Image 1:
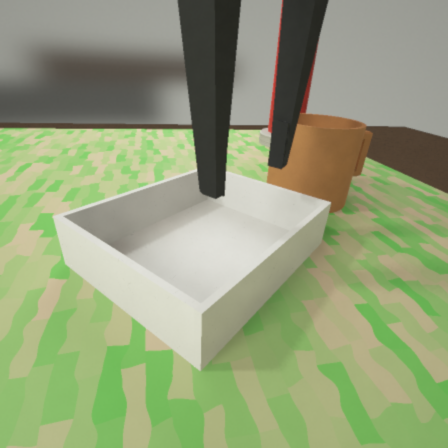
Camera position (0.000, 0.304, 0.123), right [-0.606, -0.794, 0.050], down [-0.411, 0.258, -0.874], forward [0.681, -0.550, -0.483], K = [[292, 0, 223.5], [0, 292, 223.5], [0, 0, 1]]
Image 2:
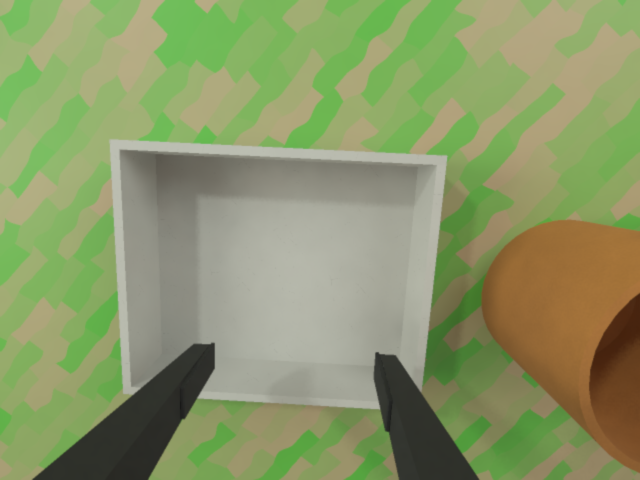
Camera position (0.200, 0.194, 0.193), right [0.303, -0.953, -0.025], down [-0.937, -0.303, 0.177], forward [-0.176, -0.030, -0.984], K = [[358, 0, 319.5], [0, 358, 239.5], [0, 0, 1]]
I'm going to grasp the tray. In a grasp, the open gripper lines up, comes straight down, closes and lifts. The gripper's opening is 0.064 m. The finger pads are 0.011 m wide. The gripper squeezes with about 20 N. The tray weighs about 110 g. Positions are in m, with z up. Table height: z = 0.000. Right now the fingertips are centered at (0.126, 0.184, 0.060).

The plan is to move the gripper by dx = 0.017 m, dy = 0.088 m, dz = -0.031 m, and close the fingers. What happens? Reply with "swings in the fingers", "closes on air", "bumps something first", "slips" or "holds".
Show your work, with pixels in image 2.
Open fingertips: (65, 236) and (200, 243)
Their height above the table: 0.029 m
Way in: clear.
The fingers overlap it by 0.007 m from their tips.
Width at the pads: 0.003 m
Once gripped, the pads press on it head-on.
Weight: about 110 g
Center of mass: (280, 269), 0.072 m horizontally from the middle of where it's gripped
The pads can hold that.
Answer: holds

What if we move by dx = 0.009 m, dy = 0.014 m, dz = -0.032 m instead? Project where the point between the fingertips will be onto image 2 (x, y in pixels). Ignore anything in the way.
(278, 301)

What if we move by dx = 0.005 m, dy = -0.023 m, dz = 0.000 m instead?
(353, 366)
